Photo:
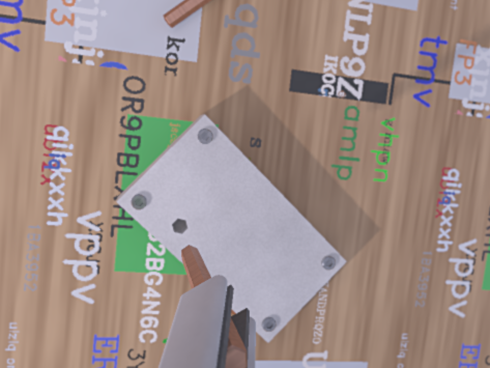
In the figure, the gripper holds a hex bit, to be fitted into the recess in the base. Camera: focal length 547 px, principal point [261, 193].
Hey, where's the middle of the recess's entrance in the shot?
[180, 226]
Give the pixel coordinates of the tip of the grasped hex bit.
[189, 253]
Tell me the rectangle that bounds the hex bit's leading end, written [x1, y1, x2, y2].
[181, 244, 197, 262]
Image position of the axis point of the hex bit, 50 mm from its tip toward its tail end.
[212, 310]
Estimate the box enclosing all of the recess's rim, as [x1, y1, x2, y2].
[172, 218, 187, 233]
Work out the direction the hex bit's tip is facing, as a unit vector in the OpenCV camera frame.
[-0.22, -0.13, 0.97]
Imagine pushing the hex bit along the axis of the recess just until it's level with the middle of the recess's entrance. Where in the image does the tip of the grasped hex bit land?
[179, 227]
